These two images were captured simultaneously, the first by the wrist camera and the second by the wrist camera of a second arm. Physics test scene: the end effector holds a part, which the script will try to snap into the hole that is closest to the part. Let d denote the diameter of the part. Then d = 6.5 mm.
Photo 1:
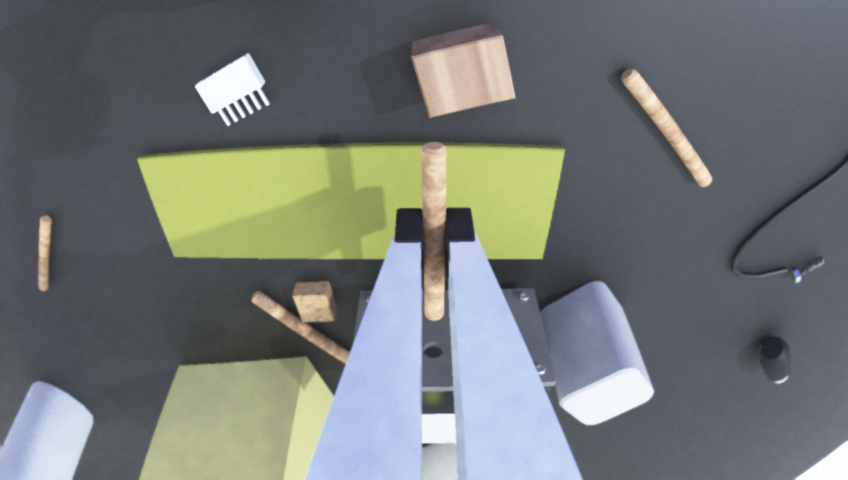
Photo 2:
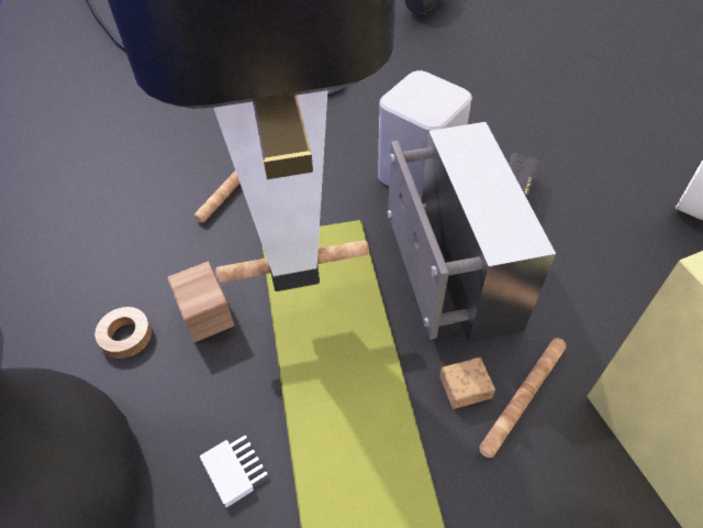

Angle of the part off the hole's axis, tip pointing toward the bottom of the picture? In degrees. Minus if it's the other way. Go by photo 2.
0
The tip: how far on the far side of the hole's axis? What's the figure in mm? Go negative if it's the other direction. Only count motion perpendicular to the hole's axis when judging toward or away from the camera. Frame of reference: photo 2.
0
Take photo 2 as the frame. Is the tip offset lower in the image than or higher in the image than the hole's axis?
Higher
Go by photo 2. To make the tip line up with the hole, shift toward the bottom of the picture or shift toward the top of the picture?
Down
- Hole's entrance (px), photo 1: (433, 349)
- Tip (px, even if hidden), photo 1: (434, 315)
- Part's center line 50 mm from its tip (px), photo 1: (434, 191)
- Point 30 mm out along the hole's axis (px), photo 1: (433, 295)
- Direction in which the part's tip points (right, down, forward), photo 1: [0.02, 0.78, 0.62]
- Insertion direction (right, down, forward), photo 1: [0.01, 0.78, 0.63]
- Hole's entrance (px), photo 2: (415, 240)
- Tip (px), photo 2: (367, 247)
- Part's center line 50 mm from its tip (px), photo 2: (250, 269)
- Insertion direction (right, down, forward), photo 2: [0.98, -0.18, 0.11]
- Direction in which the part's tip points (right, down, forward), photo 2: [0.98, -0.18, 0.11]
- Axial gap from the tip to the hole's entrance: 21 mm
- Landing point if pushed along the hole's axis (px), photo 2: (415, 238)
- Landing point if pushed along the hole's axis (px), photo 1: (434, 351)
